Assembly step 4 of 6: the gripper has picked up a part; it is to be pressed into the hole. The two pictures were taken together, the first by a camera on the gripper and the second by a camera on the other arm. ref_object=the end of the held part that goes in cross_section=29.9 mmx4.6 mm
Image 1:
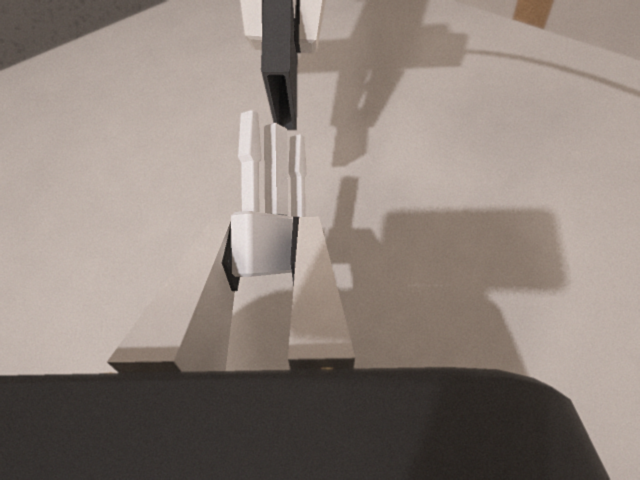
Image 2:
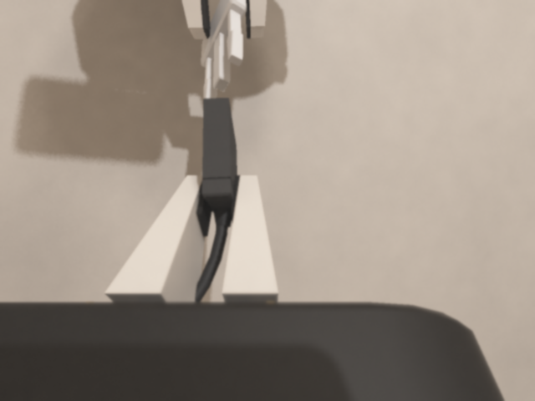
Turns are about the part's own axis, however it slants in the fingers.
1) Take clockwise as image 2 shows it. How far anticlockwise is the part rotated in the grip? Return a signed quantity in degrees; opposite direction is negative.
-31
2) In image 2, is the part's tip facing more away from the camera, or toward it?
toward
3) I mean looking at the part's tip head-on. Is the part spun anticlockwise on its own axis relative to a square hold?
no
